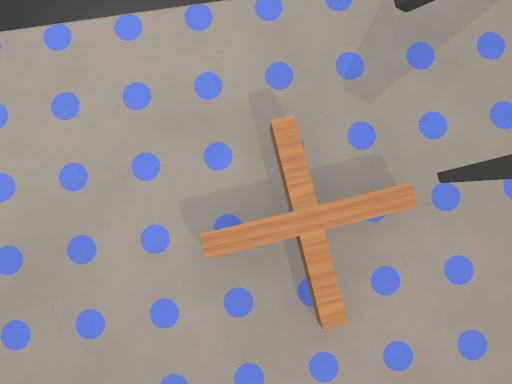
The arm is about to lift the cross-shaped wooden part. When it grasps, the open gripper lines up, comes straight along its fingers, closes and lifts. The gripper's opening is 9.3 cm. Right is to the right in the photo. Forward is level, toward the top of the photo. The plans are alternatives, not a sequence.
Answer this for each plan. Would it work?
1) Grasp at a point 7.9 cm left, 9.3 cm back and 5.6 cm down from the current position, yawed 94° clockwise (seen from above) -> Yes
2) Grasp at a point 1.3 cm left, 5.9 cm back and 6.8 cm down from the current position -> Yes
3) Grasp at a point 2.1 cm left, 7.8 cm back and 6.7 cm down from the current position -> Yes
